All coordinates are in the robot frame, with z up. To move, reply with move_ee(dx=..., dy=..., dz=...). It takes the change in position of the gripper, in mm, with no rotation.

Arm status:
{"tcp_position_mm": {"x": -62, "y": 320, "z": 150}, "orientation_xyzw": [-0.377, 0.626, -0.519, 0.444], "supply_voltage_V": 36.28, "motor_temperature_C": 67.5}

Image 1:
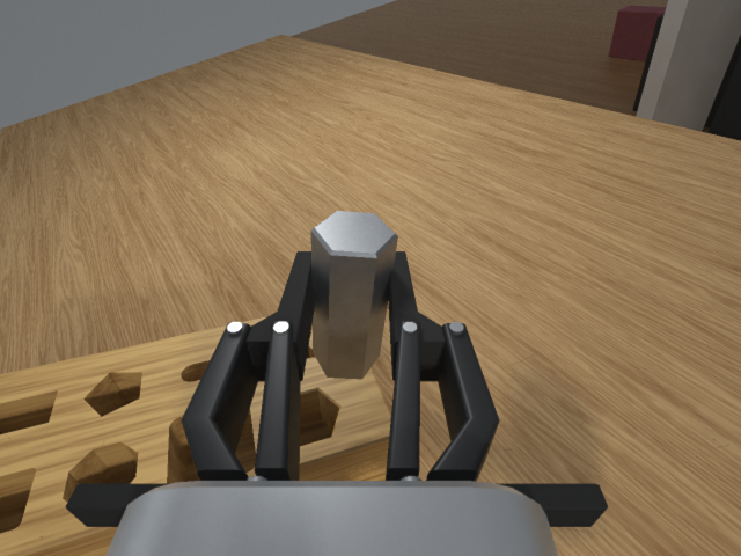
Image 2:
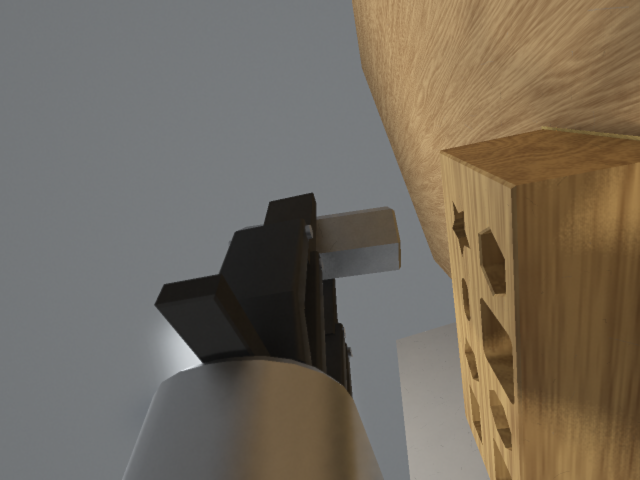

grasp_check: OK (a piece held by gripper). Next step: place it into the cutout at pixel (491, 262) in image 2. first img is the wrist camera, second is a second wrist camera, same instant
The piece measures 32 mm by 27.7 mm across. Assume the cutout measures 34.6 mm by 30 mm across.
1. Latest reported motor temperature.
67.5 C
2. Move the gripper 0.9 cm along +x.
move_ee(dx=9, dy=0, dz=0)
